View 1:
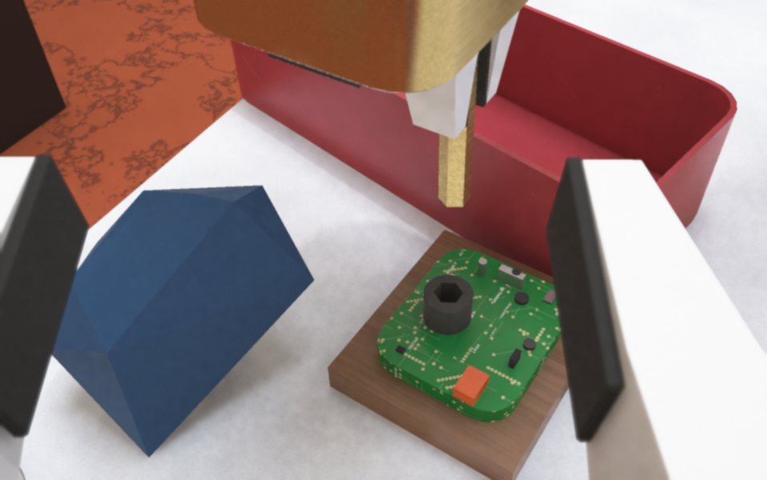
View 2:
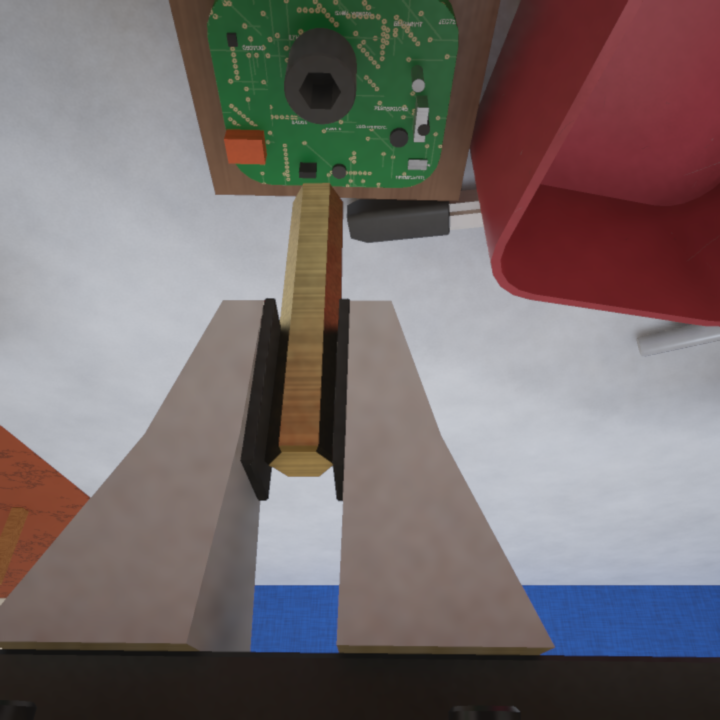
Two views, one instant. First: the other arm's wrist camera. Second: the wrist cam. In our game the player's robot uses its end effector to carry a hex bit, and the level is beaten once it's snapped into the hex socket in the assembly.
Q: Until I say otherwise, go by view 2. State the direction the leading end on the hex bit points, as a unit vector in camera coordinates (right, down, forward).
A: [-0.01, -0.80, 0.60]
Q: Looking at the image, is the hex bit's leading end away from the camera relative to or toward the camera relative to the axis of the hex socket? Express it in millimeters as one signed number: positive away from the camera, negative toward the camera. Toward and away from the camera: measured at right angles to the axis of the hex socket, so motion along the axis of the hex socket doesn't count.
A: -1.3
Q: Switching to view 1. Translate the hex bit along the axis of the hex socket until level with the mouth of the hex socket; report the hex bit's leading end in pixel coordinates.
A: (448,287)
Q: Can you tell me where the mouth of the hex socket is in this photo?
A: (448,292)
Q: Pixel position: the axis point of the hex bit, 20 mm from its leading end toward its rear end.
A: (456,147)
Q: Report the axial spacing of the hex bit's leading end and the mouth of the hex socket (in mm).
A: 42.5 mm
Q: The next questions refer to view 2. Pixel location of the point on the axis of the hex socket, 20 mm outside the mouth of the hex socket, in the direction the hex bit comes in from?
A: (315,138)
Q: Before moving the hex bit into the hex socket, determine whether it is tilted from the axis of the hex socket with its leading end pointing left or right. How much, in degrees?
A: left, 1 deg
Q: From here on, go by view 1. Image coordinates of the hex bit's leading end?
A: (454,199)
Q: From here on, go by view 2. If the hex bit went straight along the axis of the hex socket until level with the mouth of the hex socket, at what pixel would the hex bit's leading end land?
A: (328,87)
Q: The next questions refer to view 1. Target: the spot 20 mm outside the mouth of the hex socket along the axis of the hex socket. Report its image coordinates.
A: (450,253)
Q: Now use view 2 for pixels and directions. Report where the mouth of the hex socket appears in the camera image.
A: (319,91)
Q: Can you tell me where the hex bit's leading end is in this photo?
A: (318,200)
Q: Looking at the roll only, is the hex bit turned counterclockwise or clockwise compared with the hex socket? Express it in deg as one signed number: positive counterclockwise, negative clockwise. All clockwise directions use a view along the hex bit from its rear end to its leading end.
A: 2
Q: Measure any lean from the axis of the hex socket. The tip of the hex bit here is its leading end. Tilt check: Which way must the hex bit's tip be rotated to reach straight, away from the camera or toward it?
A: The tip must be rotated 2° toward the camera.
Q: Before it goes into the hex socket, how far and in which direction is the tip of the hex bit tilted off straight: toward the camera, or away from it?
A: 2° away from the camera
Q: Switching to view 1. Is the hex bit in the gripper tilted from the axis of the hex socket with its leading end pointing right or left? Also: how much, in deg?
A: right, 1 deg
